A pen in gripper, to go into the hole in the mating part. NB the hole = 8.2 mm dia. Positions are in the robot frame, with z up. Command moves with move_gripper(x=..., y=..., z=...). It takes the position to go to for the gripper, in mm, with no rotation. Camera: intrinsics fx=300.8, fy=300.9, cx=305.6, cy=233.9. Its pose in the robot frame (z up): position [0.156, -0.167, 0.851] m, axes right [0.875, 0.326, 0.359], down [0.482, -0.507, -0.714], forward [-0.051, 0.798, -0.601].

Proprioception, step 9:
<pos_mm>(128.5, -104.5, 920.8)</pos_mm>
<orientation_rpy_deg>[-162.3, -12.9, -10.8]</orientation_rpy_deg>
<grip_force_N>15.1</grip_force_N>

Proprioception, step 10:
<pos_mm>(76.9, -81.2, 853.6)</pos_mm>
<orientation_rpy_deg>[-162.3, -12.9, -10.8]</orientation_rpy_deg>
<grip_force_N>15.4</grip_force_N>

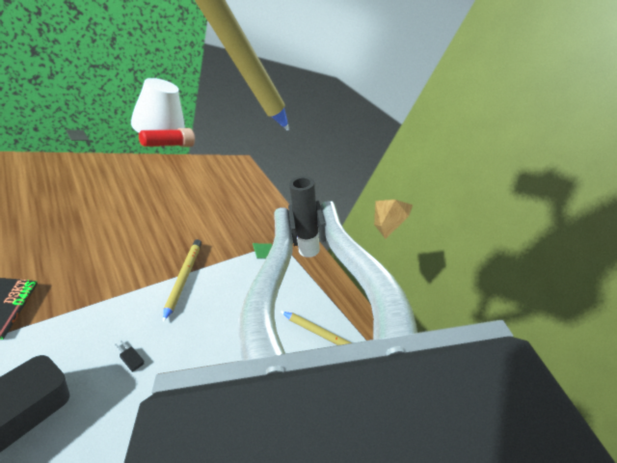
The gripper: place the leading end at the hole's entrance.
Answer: move_gripper(x=88.9, y=-73.1, z=831.1)

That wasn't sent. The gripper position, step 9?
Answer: (128.5, -104.5, 920.8)
